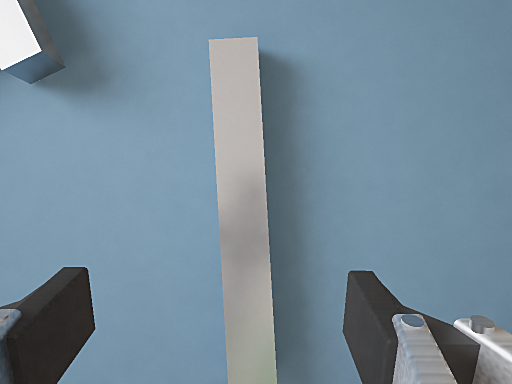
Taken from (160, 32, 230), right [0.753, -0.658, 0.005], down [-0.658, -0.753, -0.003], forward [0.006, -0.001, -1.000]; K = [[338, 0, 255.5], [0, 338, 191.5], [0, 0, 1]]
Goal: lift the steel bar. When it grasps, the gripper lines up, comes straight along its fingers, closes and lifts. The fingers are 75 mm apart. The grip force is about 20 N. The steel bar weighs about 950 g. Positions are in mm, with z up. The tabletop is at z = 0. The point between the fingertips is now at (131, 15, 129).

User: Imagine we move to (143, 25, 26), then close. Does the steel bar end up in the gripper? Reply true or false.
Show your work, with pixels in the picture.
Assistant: Open fingertips: (179, 219) and (303, 221)
Their height above the table: 26 mm
Way in: clear.
Between the pads: nothing. They close 5 mm short of it.
Answer: false

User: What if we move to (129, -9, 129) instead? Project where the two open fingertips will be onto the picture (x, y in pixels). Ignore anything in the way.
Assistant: (139, 365) and (391, 368)

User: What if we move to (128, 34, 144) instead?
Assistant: (5, 269) and (302, 273)
